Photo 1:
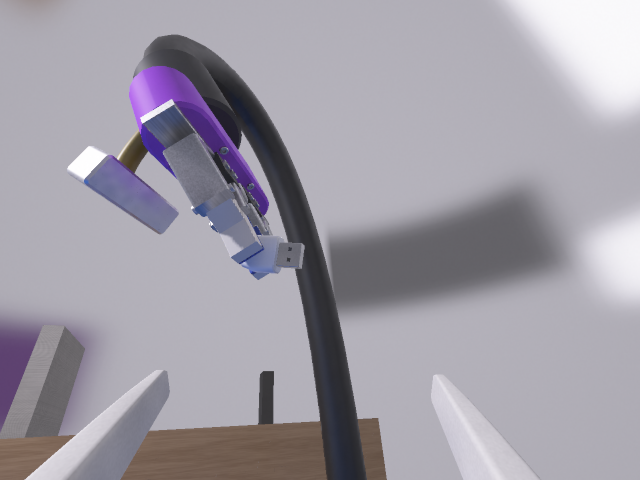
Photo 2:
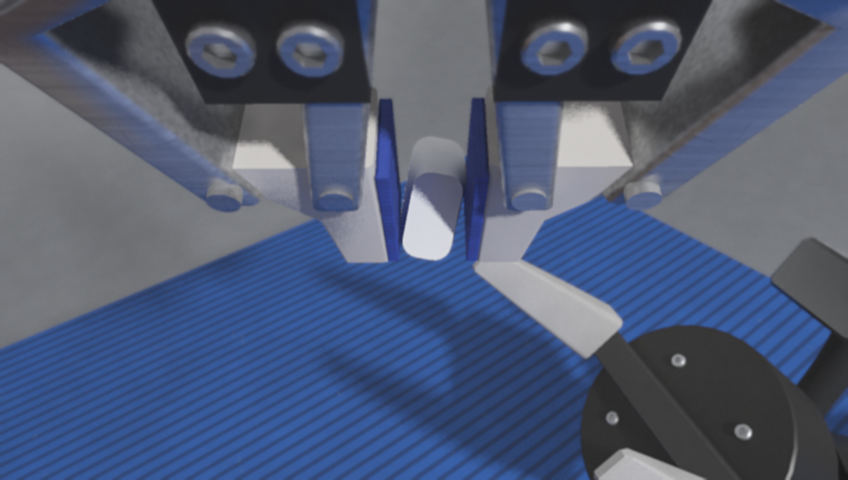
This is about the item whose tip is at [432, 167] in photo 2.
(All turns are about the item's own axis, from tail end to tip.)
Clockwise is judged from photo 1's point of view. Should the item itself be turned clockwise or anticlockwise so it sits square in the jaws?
Clockwise

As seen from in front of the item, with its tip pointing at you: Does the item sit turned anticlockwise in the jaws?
Yes
